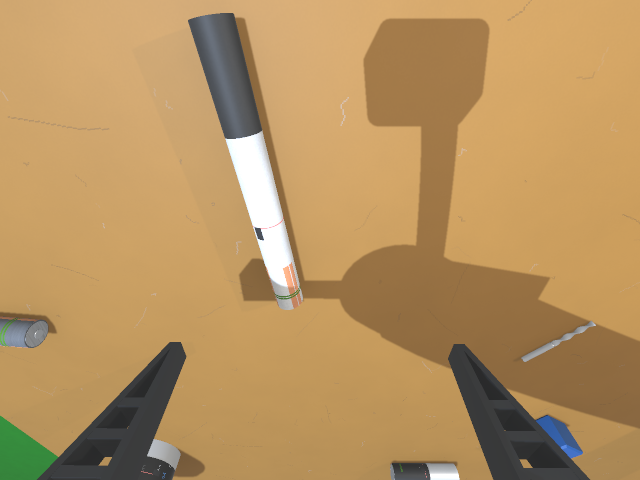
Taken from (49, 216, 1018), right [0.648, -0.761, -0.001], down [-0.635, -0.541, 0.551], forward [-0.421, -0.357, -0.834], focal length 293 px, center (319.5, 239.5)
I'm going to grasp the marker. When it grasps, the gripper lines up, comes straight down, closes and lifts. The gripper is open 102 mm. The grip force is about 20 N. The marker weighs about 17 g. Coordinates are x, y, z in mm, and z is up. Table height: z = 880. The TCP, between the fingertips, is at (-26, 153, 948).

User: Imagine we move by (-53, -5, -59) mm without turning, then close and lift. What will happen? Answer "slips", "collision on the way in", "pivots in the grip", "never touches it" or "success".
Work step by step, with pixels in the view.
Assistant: Open fingertips: (189, 311) and (350, 312)
Their height above the table: 8 mm
Way in: clear.
Between the pads: nothing. They close 5 mm to the side of it.
Answer: never touches it

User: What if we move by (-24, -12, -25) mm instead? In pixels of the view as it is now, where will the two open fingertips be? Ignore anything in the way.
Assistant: (204, 338) and (407, 340)

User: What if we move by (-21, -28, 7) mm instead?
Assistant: (216, 413) and (454, 415)
